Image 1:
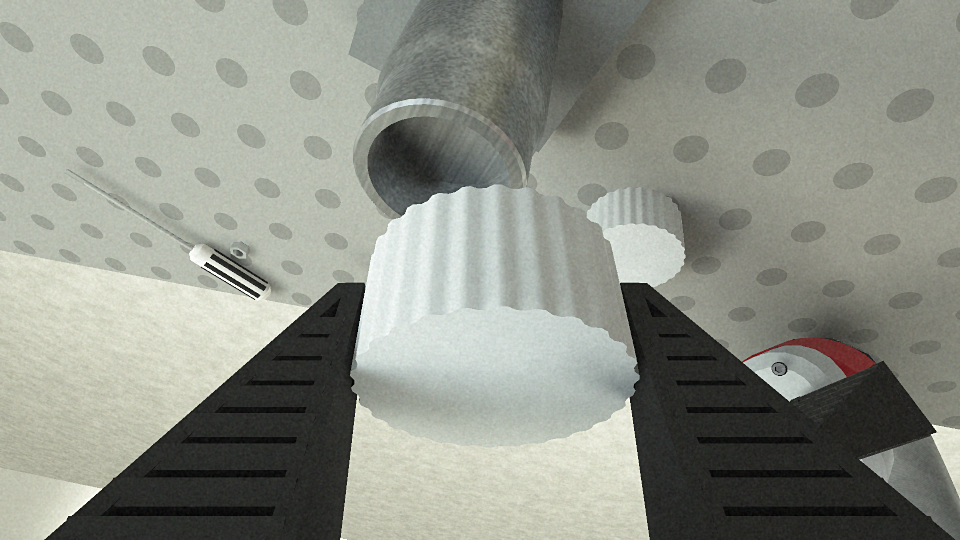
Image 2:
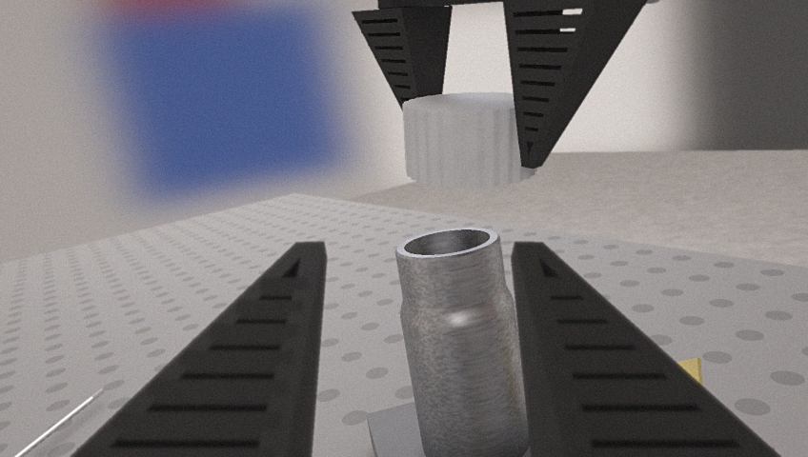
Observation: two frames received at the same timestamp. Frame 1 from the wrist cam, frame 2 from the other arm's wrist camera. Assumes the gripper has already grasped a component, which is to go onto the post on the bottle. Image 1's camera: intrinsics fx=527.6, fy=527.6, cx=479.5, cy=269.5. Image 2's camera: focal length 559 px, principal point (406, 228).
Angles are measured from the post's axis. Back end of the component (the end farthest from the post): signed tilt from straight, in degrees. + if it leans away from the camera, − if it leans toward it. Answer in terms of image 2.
-7°
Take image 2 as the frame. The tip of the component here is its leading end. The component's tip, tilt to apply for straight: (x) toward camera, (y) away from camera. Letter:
x
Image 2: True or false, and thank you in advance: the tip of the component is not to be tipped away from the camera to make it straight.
True
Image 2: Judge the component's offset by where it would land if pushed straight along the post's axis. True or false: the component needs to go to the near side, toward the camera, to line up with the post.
False
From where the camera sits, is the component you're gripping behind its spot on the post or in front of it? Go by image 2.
In front
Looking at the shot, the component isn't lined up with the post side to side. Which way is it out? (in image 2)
Right
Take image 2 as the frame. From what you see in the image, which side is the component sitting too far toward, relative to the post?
The right
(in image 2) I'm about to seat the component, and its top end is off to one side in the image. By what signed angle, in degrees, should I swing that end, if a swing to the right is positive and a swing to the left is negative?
-7°
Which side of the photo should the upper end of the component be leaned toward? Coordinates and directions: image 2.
The left.
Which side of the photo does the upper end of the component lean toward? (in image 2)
The right.
